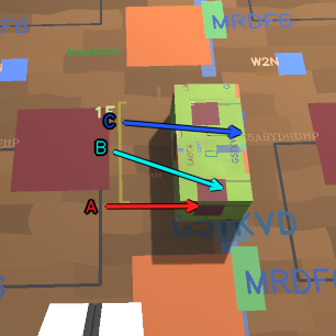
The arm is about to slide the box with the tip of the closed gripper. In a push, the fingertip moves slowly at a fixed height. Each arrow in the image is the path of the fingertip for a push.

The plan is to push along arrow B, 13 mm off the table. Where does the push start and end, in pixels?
From (114, 152) to (220, 187)

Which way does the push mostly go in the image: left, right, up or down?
right

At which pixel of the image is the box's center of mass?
(206, 152)

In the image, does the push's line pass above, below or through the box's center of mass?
Below it

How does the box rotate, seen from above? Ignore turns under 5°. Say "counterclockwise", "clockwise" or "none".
counterclockwise
